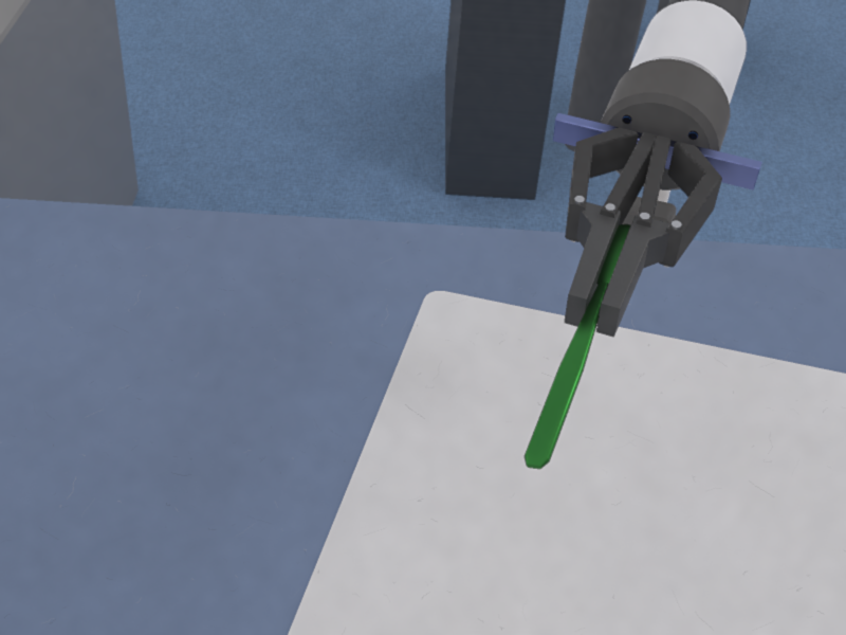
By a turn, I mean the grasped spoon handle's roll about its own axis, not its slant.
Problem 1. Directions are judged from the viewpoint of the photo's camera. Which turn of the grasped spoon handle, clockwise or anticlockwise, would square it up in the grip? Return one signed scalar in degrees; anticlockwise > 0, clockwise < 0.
-19
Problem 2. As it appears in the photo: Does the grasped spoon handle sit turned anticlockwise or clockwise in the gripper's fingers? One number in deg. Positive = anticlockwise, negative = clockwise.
19
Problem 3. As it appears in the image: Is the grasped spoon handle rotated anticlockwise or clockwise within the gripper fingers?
anticlockwise
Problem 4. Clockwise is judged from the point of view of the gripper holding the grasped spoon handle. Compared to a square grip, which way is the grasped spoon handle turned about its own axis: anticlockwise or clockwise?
clockwise
